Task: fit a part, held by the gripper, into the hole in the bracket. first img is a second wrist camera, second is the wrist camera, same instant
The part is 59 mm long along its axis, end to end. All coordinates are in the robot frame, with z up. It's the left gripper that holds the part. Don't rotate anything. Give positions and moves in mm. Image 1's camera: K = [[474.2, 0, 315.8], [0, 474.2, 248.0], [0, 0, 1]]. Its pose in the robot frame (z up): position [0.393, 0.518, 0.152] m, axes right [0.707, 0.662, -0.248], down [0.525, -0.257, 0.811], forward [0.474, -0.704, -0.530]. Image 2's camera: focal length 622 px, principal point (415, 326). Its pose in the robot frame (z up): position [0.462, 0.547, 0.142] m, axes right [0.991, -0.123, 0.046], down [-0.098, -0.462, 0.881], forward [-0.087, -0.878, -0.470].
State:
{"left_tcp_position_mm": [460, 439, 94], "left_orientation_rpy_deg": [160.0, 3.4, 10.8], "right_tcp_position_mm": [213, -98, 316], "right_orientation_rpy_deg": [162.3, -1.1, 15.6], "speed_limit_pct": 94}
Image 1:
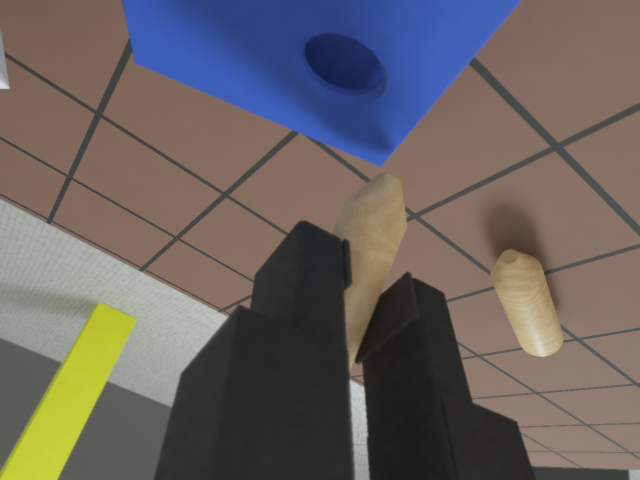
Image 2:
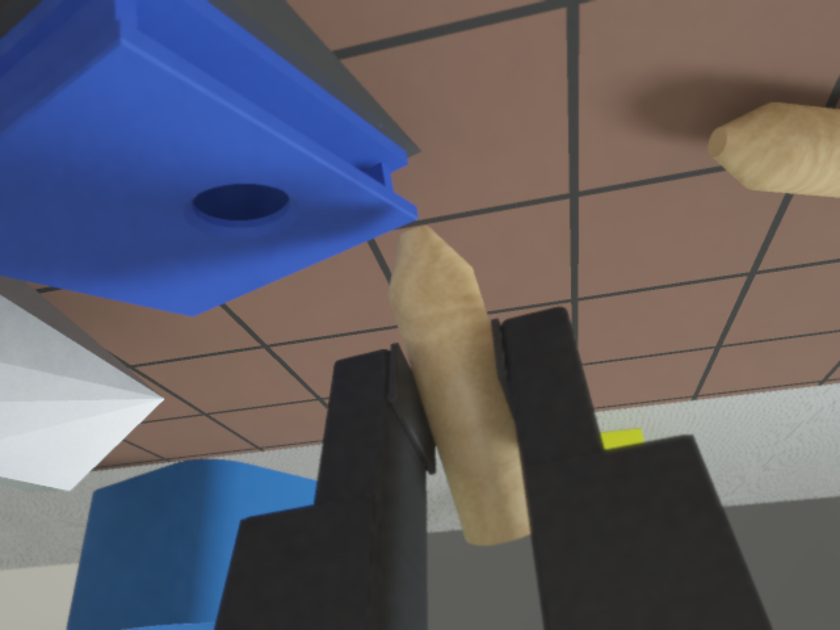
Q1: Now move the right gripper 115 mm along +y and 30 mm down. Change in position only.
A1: [0, 115, -30]

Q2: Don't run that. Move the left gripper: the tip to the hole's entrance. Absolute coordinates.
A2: [430, 450, 94]
